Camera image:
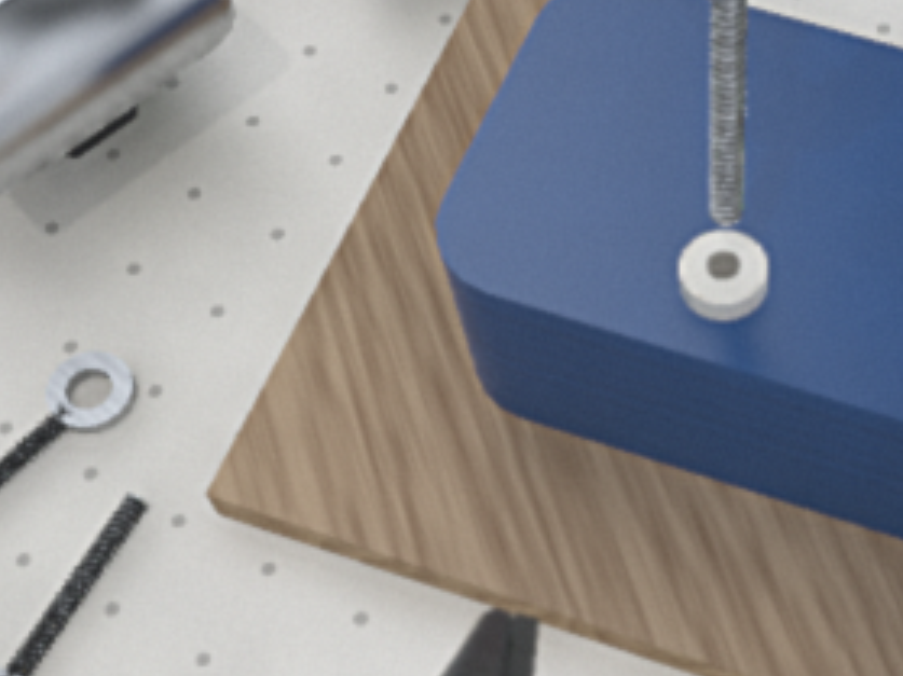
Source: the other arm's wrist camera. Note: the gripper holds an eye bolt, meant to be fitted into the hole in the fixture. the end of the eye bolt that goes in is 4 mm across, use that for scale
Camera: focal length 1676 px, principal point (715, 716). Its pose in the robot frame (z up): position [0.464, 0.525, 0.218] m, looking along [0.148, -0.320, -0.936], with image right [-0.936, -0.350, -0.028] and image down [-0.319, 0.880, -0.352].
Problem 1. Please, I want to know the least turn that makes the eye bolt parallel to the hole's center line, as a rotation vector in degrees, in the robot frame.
[-10, -2, 0]
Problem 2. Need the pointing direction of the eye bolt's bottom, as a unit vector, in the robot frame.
[-0.03, 0.18, -0.98]
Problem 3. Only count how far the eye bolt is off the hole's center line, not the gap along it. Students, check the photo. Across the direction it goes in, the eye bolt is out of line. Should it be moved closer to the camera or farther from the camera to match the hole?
Closer
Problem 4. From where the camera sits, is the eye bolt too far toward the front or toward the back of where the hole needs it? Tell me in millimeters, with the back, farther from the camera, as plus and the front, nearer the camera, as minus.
+0.8 mm
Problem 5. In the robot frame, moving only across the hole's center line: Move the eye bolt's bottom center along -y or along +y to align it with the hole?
+y
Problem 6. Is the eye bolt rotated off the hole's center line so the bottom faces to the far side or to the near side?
Near side
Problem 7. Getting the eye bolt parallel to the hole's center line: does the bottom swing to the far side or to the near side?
Far side
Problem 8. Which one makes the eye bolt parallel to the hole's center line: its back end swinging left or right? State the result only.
Left
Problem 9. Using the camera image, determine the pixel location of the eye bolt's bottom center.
(726, 215)
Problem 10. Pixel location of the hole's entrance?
(723, 265)
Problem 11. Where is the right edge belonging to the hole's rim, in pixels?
(741, 264)
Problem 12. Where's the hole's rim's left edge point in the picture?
(705, 265)
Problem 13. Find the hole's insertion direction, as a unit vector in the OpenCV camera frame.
[0.03, 0.35, 0.94]
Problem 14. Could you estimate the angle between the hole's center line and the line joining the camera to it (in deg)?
36°
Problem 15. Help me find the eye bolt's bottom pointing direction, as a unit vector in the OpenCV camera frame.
[0.00, 0.51, 0.86]
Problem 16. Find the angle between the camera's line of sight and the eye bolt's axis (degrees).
47°
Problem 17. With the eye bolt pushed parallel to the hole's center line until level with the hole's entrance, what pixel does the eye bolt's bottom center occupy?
(728, 259)
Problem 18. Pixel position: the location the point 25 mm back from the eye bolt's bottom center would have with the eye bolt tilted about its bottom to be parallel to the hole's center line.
(721, 67)
